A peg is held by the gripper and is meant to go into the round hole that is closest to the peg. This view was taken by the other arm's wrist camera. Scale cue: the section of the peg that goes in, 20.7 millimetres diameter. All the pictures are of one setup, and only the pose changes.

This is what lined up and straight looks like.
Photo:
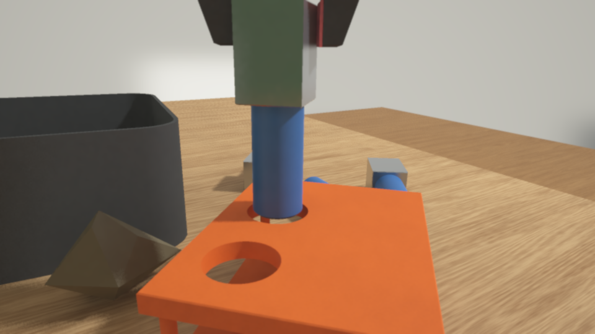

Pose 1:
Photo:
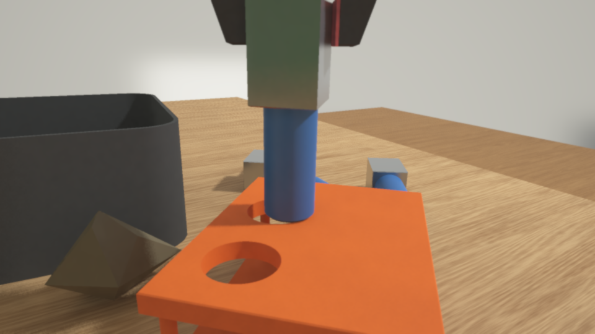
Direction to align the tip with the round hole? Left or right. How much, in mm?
5 mm left
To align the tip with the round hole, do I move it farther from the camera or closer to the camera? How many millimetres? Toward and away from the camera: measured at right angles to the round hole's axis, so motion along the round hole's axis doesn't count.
3 mm farther
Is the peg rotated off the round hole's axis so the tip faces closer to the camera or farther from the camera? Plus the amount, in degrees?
2° farther
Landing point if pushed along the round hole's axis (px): (289, 213)
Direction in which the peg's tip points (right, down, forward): [-0.02, 0.94, 0.34]

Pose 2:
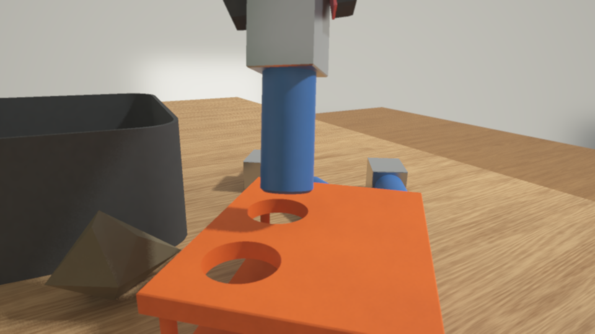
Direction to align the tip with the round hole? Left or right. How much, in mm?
4 mm left
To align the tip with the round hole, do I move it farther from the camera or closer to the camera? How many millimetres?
10 mm farther
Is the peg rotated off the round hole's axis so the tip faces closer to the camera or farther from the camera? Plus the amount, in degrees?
14° closer
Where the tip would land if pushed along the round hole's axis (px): (286, 220)
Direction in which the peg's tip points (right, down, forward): [-0.02, 1.00, 0.06]

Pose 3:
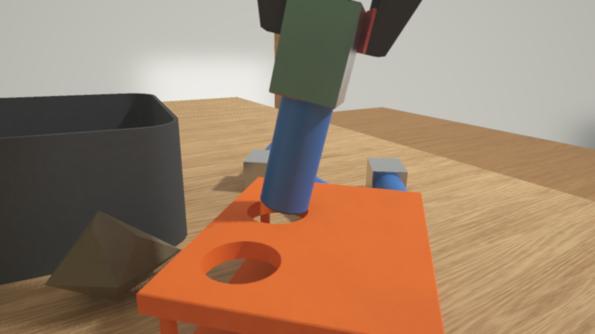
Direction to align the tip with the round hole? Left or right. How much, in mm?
2 mm left
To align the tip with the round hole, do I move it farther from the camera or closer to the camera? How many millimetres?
0 mm
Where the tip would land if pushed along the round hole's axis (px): (283, 210)
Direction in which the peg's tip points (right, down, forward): [-0.22, 0.93, 0.30]

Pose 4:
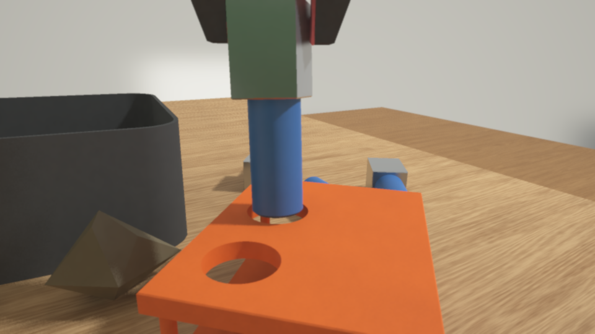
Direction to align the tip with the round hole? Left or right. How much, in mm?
0 mm
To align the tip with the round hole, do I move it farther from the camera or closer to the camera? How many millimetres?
4 mm farther
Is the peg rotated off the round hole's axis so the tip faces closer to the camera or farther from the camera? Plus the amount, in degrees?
6° closer
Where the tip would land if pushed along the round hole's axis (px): (277, 214)
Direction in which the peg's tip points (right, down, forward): [0.02, 0.98, 0.20]

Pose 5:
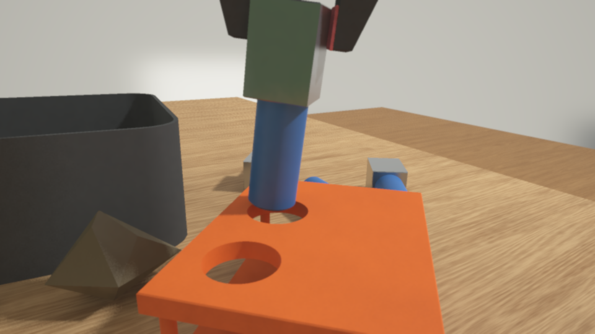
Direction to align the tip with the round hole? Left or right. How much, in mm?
3 mm right
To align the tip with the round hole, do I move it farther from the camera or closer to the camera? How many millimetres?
7 mm closer
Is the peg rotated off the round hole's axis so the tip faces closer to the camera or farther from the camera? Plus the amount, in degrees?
2° farther
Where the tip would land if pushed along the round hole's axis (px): (271, 204)
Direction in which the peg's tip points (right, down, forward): [-0.12, 0.94, 0.33]

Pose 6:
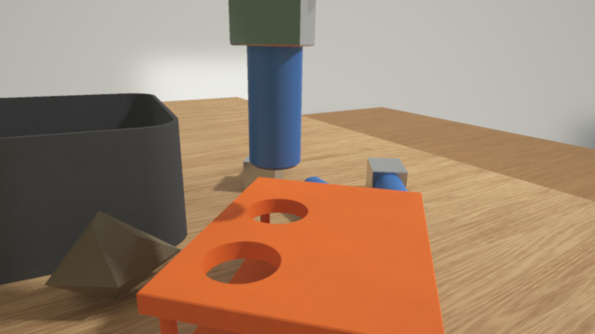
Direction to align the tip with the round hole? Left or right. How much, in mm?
1 mm right
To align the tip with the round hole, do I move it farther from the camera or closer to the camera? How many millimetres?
0 mm
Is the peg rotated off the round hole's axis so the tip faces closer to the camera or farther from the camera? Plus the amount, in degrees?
0°
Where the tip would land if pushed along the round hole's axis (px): (275, 210)
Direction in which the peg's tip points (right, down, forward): [-0.02, 0.95, 0.31]

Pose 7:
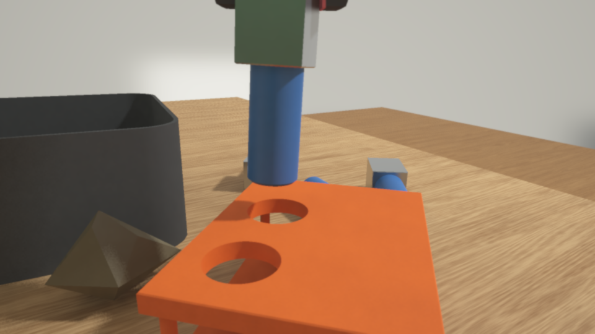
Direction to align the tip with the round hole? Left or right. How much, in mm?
2 mm right
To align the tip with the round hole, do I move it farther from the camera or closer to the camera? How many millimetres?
1 mm closer
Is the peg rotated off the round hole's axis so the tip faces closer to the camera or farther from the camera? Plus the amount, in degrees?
2° closer
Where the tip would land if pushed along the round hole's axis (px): (272, 209)
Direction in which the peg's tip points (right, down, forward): [-0.06, 0.96, 0.26]
